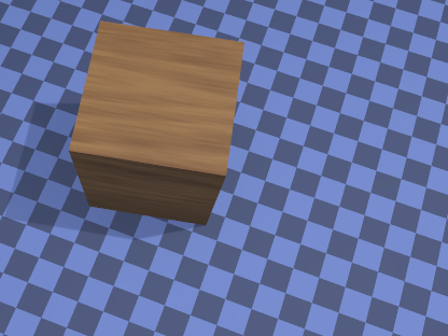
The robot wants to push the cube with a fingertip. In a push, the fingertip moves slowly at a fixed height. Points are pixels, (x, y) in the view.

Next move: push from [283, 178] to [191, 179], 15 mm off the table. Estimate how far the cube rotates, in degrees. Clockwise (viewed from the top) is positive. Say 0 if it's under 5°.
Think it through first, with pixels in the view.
In the view, it goes mostly left.
The center of mass is at [158, 133]. Projected to the push's height, it's at [157, 148].
The push's line passes below the center of mass.
Pushing left, below the center of mass, turns it clockwise.
Answer: 32
